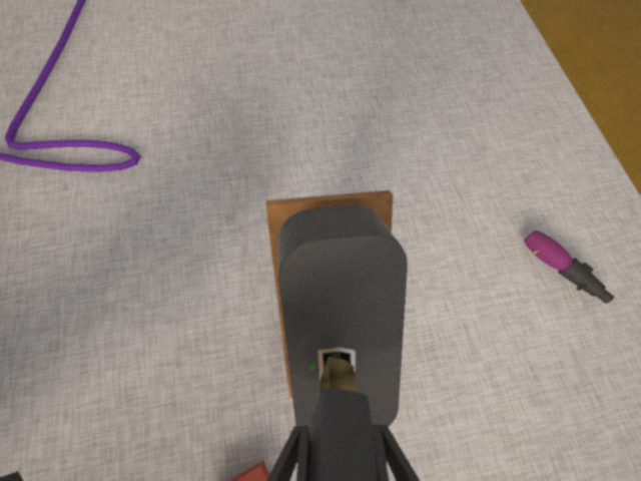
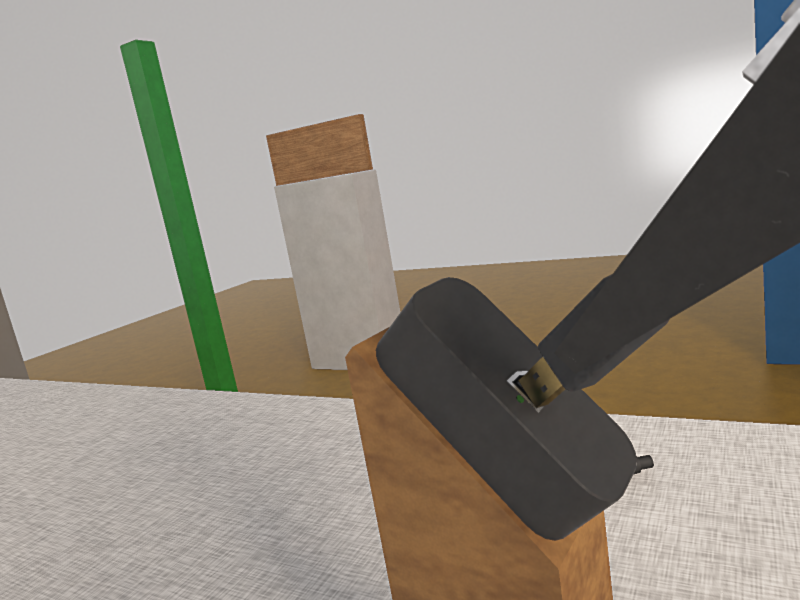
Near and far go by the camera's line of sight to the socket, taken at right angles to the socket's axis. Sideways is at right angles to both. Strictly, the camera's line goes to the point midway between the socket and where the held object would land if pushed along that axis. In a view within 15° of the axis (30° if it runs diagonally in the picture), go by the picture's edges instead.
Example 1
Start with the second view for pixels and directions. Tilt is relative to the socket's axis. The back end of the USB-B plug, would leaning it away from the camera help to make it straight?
Yes
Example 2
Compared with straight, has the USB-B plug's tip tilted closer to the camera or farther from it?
Farther from the camera.
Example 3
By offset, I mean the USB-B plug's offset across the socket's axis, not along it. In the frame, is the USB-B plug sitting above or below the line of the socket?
Below
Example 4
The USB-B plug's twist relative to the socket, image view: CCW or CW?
CW
